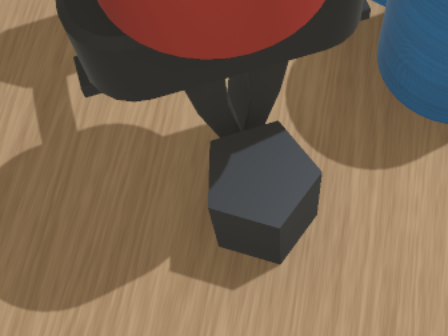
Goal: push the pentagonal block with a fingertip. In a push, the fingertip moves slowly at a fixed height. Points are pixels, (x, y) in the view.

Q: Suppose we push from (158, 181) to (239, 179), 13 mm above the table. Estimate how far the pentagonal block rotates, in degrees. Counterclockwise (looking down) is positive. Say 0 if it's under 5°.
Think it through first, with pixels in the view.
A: In the view, it goes mostly right.
The center of mass is at (261, 195). Projected to the push's height, it's at (262, 204).
The push's line passes above the center of mass.
Pushing right, above the center of mass, turns it clockwise.
Answer: -19
